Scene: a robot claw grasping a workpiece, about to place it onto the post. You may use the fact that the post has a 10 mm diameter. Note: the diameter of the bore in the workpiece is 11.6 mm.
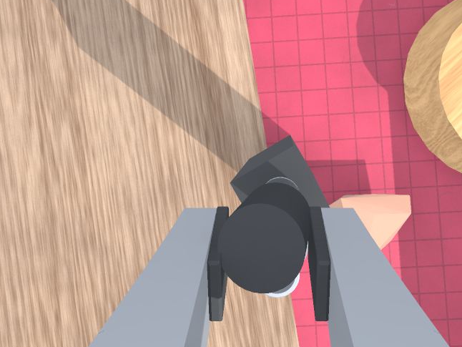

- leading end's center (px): x=276, y=217
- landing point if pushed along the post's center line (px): x=276, y=211
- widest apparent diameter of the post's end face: 47 px
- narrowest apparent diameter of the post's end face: 46 px
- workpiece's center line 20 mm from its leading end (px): x=262, y=245
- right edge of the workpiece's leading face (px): x=311, y=218
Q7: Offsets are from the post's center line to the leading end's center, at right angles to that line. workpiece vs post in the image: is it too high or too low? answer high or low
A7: high
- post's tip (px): x=276, y=274
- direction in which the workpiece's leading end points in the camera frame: [0.13, 0.04, 0.99]
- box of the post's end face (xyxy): [253, 250, 299, 297]
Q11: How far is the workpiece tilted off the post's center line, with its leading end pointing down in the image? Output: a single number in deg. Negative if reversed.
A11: -2
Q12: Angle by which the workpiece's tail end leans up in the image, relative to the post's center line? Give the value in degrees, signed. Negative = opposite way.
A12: -2
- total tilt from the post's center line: 6 deg
